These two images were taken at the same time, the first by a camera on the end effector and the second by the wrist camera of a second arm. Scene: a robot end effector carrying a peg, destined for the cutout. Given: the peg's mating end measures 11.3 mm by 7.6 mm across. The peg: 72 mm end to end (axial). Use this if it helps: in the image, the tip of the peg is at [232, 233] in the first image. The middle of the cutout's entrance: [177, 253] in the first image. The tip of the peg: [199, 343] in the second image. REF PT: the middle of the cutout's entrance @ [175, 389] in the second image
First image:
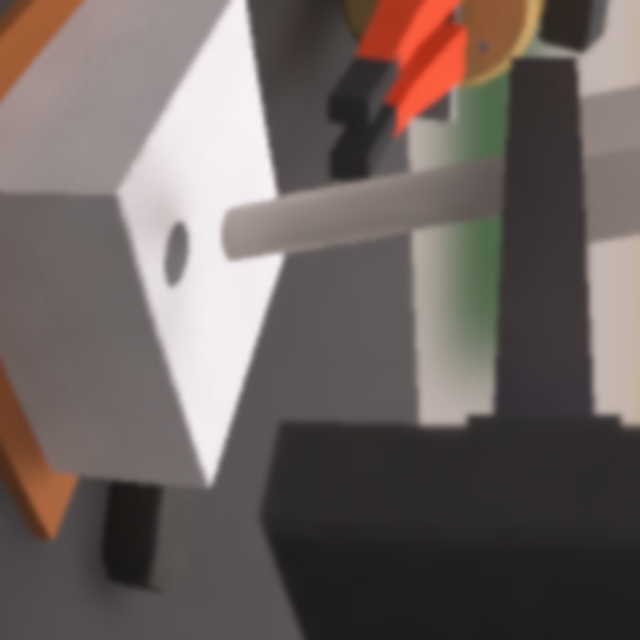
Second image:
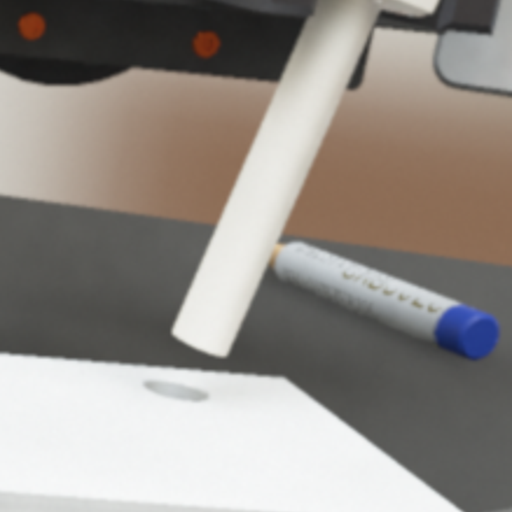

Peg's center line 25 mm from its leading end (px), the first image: [375, 207]
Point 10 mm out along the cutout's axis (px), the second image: [188, 322]
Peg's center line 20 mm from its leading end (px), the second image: [258, 208]
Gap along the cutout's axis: 8.2 mm
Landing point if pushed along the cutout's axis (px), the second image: [188, 399]
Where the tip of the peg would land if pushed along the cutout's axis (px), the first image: [185, 232]
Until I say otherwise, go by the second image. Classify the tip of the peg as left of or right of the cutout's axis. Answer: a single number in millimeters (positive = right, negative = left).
2.0
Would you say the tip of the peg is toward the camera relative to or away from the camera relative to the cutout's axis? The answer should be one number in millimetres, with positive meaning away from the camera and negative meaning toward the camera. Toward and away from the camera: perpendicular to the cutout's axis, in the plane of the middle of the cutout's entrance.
-4.7
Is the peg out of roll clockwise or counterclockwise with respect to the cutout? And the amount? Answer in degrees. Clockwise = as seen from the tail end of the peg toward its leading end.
2 deg counterclockwise
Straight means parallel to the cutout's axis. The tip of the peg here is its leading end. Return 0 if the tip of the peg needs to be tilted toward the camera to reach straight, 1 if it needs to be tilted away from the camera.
1
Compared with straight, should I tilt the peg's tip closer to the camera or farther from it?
Farther from the camera.
